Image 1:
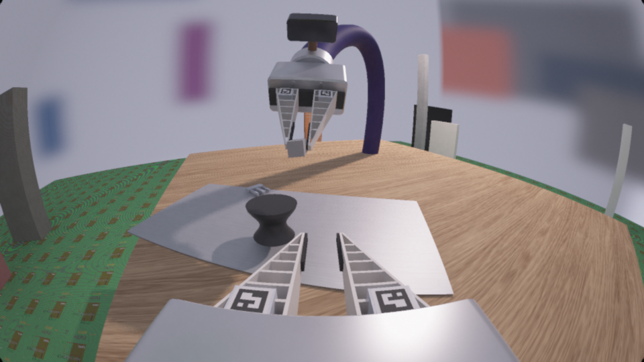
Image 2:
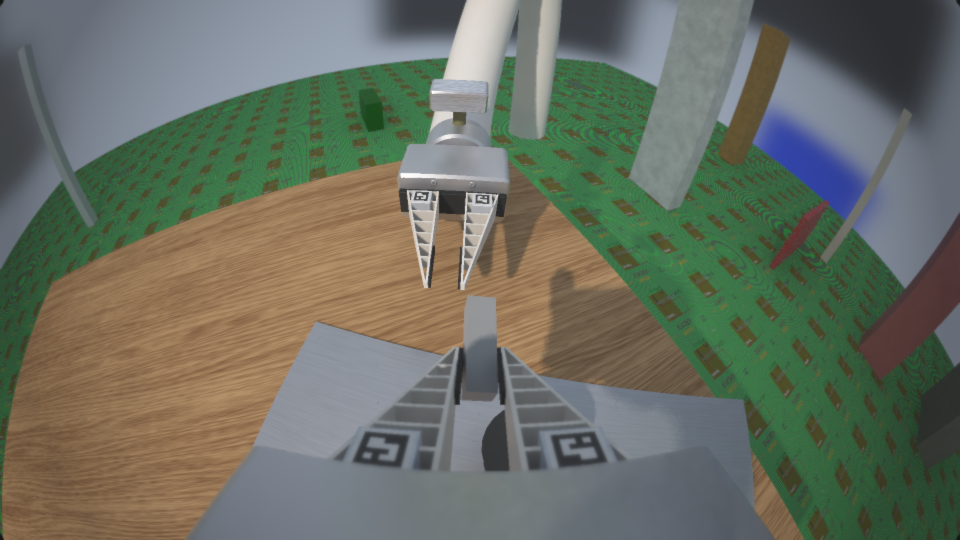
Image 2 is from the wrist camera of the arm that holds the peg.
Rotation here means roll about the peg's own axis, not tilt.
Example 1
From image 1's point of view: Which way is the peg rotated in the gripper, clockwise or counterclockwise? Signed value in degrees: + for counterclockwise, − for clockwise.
9
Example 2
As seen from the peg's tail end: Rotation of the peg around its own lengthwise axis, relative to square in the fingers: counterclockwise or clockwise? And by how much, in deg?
9 degrees clockwise
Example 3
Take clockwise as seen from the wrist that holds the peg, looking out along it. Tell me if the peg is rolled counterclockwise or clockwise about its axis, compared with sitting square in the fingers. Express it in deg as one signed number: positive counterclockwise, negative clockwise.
-9
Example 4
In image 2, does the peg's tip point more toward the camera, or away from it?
Away
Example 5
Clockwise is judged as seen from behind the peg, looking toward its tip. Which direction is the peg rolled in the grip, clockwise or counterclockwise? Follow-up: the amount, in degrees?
9 degrees clockwise
